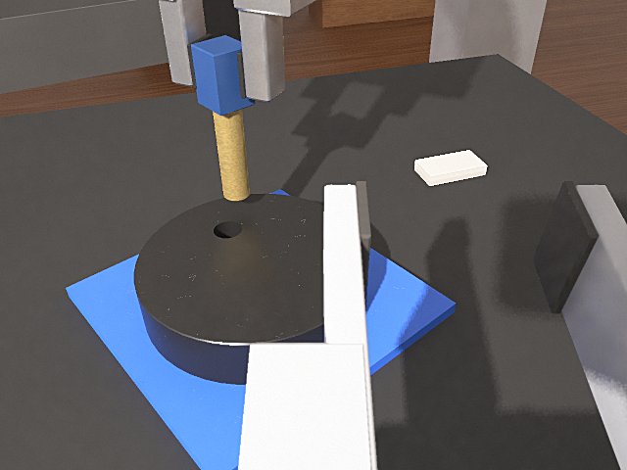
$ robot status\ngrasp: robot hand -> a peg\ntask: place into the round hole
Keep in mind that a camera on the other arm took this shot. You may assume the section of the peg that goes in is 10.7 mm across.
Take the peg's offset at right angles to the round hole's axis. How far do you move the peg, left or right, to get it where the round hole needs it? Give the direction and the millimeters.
5.3 mm left
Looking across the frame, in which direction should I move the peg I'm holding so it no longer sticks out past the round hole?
To the left.
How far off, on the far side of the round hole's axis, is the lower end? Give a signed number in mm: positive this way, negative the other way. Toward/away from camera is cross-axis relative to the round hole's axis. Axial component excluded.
+12.3
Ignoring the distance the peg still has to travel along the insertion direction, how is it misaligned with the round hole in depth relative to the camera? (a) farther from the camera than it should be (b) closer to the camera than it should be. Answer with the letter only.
a
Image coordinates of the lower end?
(237, 195)
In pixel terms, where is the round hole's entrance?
(227, 229)
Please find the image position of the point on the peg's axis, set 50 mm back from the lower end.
(223, 77)
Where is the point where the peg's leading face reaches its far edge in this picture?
(236, 189)
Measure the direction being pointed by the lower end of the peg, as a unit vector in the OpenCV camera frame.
[0.01, 0.80, 0.60]
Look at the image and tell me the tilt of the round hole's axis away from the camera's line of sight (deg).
54°
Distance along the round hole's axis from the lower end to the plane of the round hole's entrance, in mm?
7.8 mm
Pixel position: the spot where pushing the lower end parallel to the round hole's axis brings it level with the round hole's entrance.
(238, 210)
